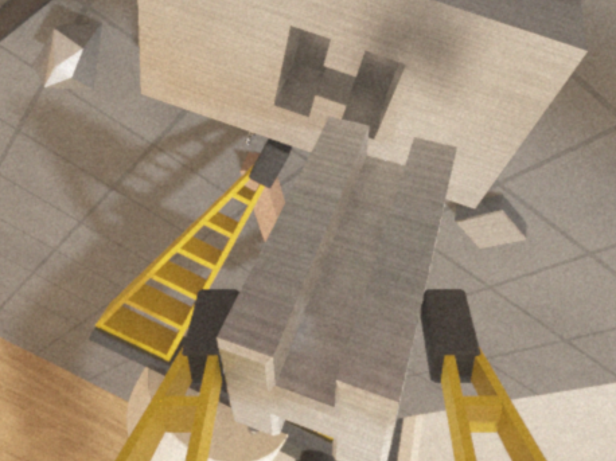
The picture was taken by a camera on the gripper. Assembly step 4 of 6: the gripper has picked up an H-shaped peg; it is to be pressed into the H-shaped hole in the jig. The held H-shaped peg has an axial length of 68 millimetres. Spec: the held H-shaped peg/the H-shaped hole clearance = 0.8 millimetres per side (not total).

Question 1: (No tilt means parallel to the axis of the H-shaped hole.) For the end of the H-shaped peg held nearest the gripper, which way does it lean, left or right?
left
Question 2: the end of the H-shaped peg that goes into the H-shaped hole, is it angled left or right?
right
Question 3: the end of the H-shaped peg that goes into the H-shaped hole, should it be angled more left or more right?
left
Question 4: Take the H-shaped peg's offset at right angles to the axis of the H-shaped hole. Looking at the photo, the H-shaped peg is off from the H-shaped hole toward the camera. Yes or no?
No
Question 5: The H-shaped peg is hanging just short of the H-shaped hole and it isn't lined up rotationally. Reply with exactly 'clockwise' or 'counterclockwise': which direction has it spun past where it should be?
counterclockwise
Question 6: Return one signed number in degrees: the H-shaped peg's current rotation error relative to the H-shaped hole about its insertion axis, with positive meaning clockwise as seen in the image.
-12
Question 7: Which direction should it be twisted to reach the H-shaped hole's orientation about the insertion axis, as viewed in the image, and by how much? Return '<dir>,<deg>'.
clockwise,12
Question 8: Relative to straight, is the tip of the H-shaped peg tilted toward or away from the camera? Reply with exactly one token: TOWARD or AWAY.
AWAY
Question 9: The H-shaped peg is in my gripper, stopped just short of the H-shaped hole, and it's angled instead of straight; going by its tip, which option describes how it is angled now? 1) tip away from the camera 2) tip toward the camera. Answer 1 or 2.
1
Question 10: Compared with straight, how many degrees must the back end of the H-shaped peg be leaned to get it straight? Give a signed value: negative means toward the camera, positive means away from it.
+3°
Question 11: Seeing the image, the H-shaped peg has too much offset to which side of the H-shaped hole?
The right
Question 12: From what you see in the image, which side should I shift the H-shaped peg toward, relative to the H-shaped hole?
The left
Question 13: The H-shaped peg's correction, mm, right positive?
-23 mm
